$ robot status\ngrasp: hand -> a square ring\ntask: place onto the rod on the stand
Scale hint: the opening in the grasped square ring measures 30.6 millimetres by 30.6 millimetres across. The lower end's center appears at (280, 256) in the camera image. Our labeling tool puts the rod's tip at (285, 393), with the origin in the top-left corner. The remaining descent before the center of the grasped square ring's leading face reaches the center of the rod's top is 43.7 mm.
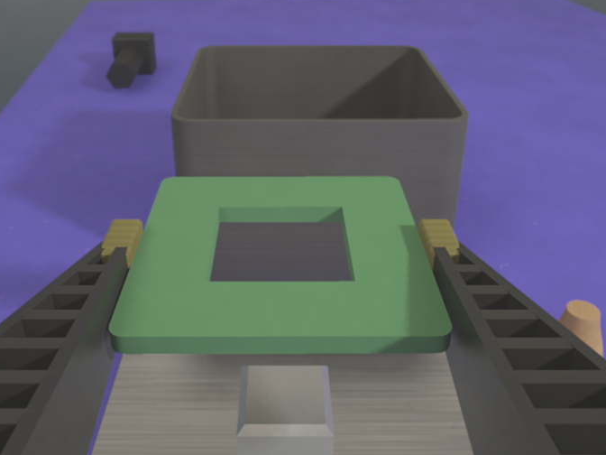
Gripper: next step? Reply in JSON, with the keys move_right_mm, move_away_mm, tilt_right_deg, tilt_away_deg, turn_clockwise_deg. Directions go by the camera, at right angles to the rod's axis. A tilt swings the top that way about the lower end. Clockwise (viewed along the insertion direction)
{"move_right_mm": 1.2, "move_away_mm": 2.0, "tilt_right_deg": 0, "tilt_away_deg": 0, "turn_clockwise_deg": 0}
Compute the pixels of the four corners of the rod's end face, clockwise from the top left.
(248, 365), (321, 365), (325, 424), (244, 424)
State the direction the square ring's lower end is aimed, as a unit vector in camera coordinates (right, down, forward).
[0.00, 0.91, 0.42]
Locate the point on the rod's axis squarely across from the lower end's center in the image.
(285, 251)
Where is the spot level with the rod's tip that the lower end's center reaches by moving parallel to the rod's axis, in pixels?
(280, 399)
